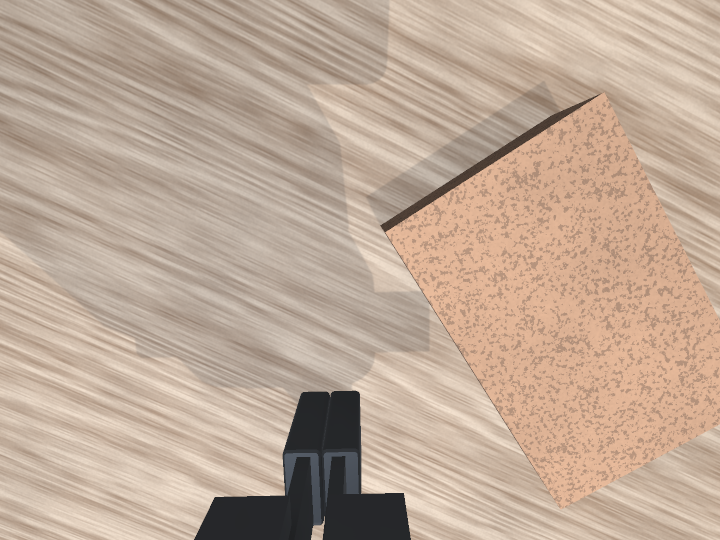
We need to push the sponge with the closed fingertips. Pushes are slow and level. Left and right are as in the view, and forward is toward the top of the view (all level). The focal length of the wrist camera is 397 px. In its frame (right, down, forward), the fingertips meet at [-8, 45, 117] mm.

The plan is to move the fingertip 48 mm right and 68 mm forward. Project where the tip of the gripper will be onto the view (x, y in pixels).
[508, 184]

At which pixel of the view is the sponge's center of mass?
[555, 307]

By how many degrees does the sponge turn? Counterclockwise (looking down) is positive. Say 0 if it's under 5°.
-39
